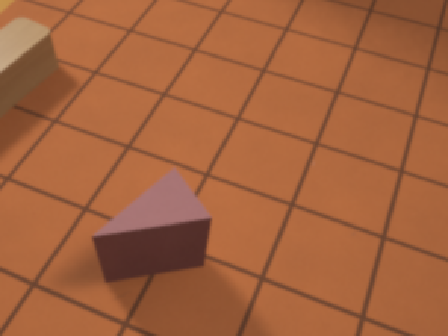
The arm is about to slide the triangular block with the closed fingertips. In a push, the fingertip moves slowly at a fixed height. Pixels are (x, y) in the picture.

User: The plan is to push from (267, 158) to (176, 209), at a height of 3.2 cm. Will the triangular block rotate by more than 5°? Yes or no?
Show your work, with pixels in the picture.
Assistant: In the picture, it goes mostly left.
The center of mass is at (161, 233). Projected to the push's height, it's at (160, 218).
The push's line passes through the center of mass.
Pushing left, through the center of mass, slides it with almost no turn.
Answer: No
